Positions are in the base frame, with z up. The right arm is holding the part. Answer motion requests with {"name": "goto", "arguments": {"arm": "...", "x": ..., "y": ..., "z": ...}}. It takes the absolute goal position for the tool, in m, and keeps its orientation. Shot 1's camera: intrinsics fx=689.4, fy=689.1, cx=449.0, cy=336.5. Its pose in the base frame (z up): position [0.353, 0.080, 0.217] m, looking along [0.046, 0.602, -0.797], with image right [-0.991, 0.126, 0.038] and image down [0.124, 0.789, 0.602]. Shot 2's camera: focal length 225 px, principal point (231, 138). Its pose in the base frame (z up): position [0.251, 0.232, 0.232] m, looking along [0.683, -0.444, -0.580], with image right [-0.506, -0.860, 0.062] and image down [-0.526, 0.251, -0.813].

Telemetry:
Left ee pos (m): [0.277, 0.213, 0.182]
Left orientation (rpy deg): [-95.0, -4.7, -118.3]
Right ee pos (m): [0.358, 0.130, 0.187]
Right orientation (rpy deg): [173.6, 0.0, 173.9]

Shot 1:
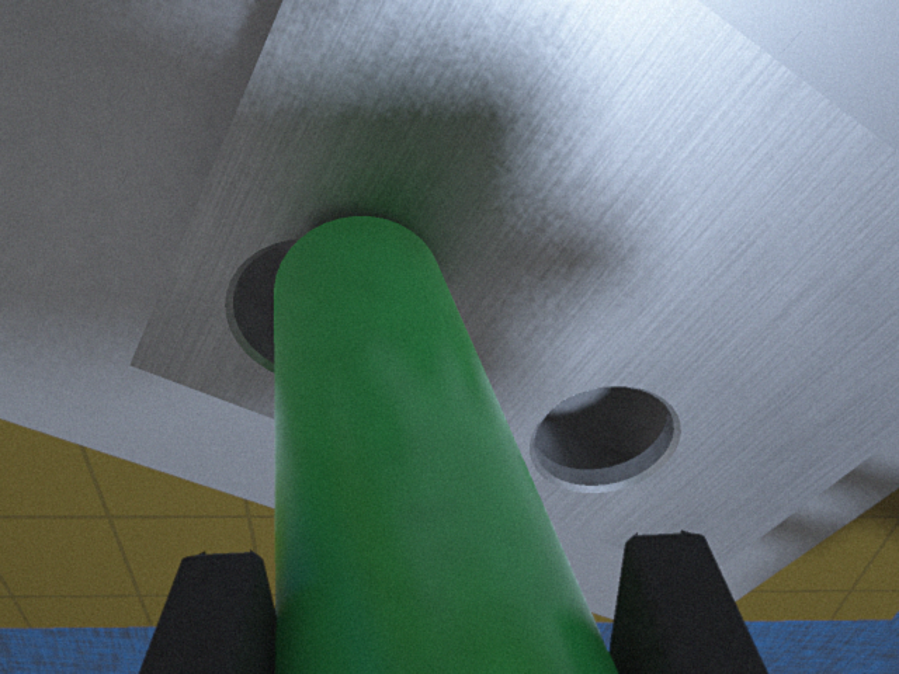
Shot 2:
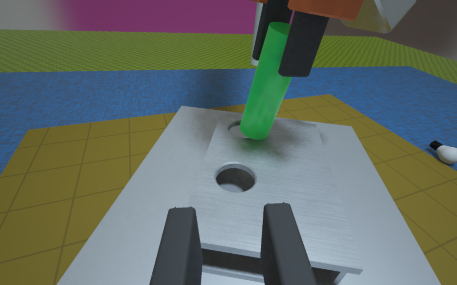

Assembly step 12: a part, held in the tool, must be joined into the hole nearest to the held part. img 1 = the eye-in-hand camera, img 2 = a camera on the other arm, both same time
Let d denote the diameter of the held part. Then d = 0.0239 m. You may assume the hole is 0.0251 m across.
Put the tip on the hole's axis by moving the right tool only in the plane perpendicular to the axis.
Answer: {"name": "goto", "arguments": {"arm": "right", "x": 0.366, "y": 0.135, "z": 0.187}}
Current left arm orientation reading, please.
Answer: [-95.0, -4.7, -118.3]
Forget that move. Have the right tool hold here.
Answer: {"name": "goto", "arguments": {"arm": "right", "x": 0.358, "y": 0.130, "z": 0.187}}
